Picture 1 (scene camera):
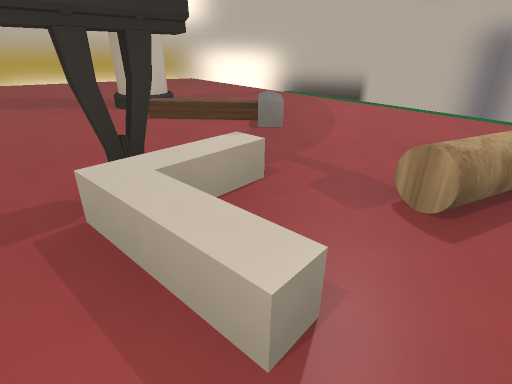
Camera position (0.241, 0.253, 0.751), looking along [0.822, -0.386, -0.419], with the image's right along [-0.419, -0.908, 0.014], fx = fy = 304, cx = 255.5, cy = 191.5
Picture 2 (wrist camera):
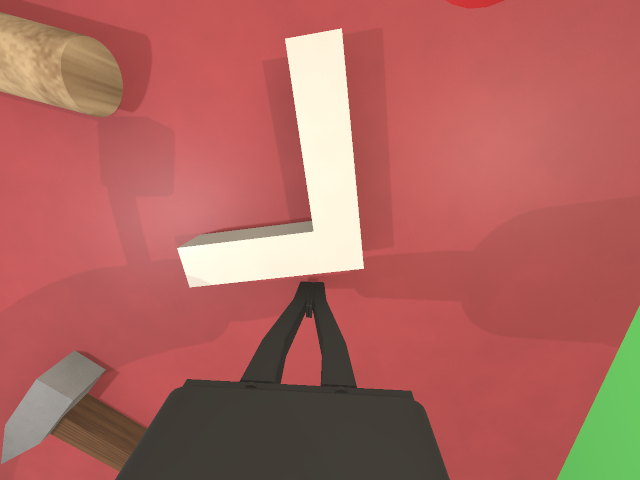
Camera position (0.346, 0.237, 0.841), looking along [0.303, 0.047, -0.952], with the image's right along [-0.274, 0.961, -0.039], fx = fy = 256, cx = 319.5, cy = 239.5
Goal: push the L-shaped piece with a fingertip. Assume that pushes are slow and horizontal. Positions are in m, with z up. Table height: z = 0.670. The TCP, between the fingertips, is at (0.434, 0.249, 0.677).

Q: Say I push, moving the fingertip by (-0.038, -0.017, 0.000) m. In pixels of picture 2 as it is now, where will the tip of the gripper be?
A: (302, 232)

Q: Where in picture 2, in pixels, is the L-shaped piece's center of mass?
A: (297, 204)

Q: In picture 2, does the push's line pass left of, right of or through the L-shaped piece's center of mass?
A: Through it

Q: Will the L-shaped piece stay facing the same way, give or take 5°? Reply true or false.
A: true
